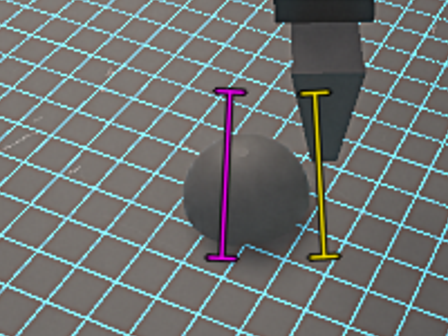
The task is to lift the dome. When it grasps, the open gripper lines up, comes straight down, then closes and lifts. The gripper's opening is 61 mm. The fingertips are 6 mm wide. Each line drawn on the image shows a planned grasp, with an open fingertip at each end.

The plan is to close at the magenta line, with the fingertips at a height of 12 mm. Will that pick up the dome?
No.
